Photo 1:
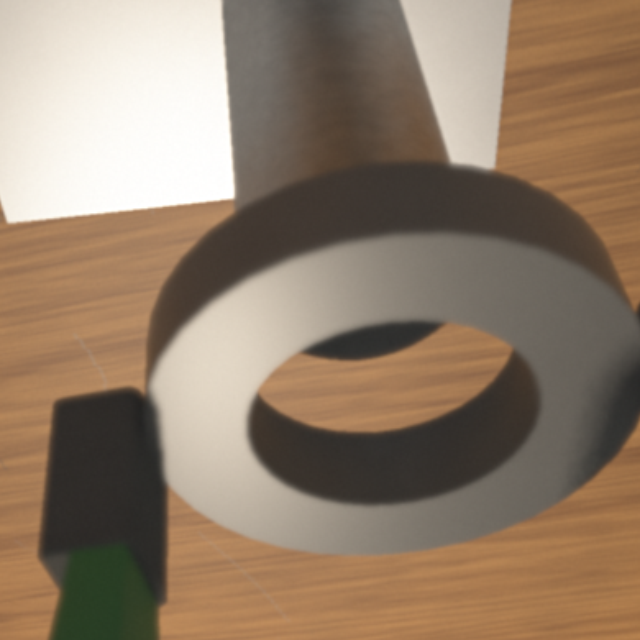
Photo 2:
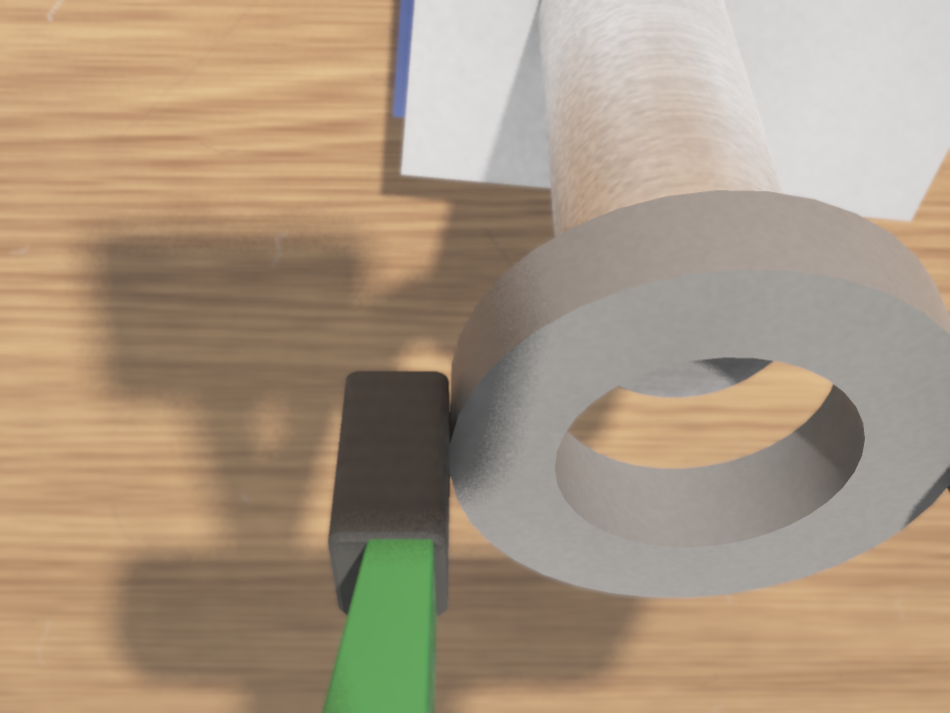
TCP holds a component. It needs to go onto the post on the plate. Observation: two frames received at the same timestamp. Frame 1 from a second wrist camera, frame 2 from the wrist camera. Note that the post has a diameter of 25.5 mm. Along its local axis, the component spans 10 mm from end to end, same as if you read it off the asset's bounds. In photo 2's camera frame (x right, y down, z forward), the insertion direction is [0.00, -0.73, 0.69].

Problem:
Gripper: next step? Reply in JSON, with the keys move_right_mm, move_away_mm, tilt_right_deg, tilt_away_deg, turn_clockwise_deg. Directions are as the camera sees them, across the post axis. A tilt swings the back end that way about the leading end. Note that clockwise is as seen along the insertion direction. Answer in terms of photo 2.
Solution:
{"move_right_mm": 0.6, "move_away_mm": 0.6, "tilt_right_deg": 0, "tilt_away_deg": 0, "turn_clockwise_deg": 0}
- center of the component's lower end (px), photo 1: (377, 346)
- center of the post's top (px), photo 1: (360, 292)
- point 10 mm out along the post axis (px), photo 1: (373, 362)
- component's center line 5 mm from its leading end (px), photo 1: (384, 384)
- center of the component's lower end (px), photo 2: (692, 381)
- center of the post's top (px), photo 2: (687, 327)
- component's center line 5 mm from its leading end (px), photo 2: (699, 421)
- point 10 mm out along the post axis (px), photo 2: (702, 402)
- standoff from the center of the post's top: 7.6 mm
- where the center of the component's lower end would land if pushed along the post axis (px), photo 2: (681, 325)
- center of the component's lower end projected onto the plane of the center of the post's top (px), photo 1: (367, 294)
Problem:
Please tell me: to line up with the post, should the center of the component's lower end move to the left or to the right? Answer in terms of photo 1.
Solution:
left
